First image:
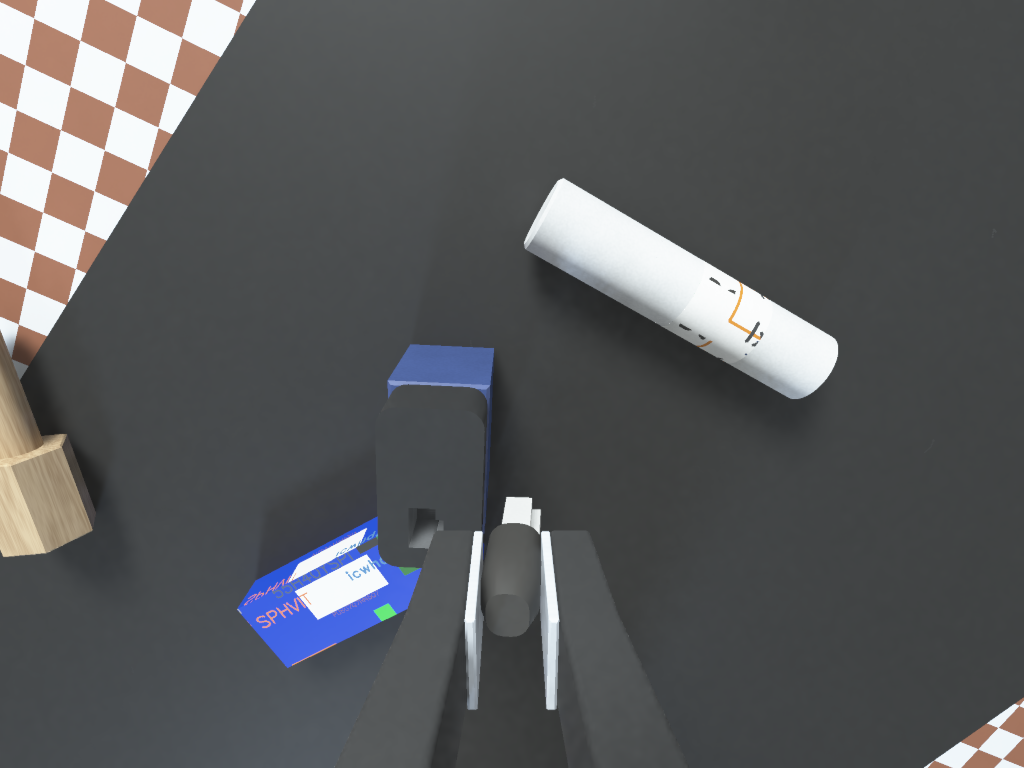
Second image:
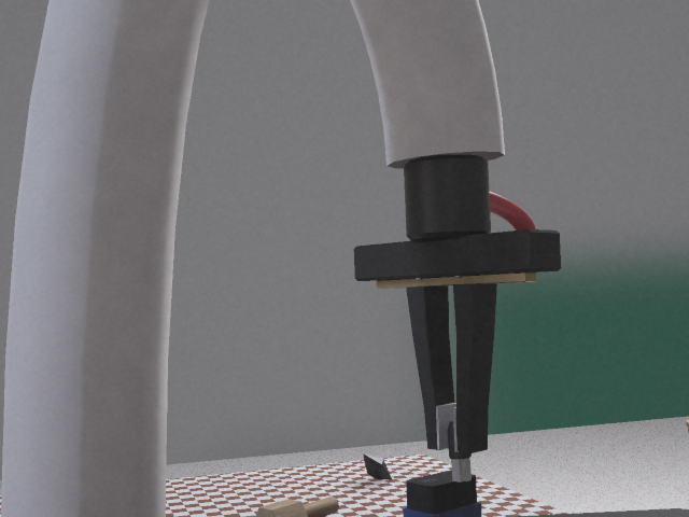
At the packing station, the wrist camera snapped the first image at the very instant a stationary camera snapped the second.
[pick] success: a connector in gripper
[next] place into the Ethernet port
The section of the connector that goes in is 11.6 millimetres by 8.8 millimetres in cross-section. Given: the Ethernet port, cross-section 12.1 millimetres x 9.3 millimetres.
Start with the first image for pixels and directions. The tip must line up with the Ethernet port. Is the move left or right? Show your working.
Tip at (519, 517), Ethernet port at (421, 528)
Gap along the axis ≈ 2.3 mm
Pushed straight in, it lands at (519, 512)
Its miss has a component of 94.6 px right
Scale that way ≈ 3.77 px/mm
Offset = 94.6 / 3.77 = 25.1 mm
So: Left
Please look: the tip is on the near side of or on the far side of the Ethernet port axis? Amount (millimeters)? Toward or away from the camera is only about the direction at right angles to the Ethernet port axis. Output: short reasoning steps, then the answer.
The first image: tip at (519, 517), Ethernet port at (421, 528)
The second image: tip at (462, 480), Ethernet port at (428, 480)
Let g be the gap along the axis, d the offset away from the first image's camera, and s the offset to the right in the first image
s ≈ 25.1 mm
In the first image it looks -8.5 mm out along the axis: 0.54 g + 0.83 d - 0.12 s = -8.5
In the second image it looks -0.6 mm out along the axis: 0.98 g - 0.14 d - 0.16 s = -0.6
Solving: g = 2.3 mm, d = -8.1 mm
So: Near side, 8.1 mm
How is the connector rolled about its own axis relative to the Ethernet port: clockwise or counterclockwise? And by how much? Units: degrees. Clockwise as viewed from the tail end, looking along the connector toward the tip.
Counterclockwise, 3°
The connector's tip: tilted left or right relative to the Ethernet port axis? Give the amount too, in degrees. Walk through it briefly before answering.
Tip at (519, 517)
30 mm back along its center line: (510, 587)
If it were straight, that would be at (520, 590)
The difference has a component of 10.5 px left
At about 4.68 px/mm, that's 10.5 / 4.68 = 2.2 mm
Its tail end leans asin(2.2 / 30) = 4° that way, so its tip points right
So: Right, 4°
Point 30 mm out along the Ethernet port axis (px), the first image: (402, 602)
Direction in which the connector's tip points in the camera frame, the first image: [0.07, -0.29, 0.95]
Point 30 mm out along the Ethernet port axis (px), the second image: (426, 435)
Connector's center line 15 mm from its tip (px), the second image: (460, 457)
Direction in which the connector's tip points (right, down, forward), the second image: [0.07, 0.99, -0.10]
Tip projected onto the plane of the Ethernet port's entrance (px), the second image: (462, 484)
